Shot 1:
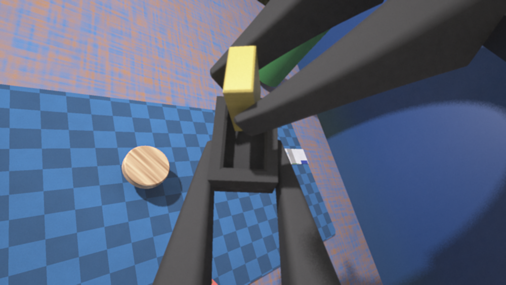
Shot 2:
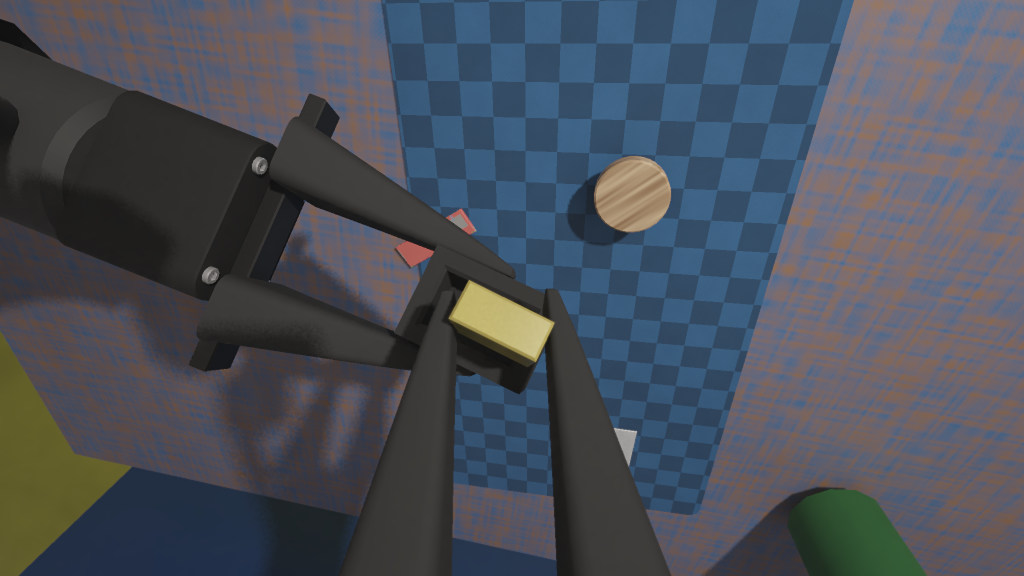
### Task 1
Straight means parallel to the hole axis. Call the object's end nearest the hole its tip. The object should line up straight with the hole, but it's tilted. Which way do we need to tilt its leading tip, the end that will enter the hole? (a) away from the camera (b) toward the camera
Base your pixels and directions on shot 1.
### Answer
a

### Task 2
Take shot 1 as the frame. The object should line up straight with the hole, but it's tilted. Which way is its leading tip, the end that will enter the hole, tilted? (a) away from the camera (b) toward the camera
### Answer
b

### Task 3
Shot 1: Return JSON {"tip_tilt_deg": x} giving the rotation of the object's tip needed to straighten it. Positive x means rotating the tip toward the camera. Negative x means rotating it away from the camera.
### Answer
{"tip_tilt_deg": -7}

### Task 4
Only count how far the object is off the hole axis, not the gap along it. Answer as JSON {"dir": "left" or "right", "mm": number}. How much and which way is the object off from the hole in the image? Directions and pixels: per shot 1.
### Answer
{"dir": "right", "mm": 2}

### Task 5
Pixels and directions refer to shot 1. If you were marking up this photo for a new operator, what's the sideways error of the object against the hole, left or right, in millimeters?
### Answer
Right, 2 mm

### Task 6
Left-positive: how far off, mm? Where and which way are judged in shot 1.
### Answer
-2 mm

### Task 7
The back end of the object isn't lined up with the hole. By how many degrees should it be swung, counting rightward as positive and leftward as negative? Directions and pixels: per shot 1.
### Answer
+7°

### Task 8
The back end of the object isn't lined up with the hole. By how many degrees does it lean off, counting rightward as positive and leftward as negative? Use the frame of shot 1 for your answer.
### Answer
-7°

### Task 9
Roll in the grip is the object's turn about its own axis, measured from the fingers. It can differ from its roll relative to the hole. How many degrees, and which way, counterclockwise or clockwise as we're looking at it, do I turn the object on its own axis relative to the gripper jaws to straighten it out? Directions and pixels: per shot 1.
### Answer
27 degrees counterclockwise

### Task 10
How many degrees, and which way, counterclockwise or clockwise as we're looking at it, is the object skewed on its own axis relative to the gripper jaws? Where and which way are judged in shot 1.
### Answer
27 degrees clockwise

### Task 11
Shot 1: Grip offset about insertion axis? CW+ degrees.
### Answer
+27°

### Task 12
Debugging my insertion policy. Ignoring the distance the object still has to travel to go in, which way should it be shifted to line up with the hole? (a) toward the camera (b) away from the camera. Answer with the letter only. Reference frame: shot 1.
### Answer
a

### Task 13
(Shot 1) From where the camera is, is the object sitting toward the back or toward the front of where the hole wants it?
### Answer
back

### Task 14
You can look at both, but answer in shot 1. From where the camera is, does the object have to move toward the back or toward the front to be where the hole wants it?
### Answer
front
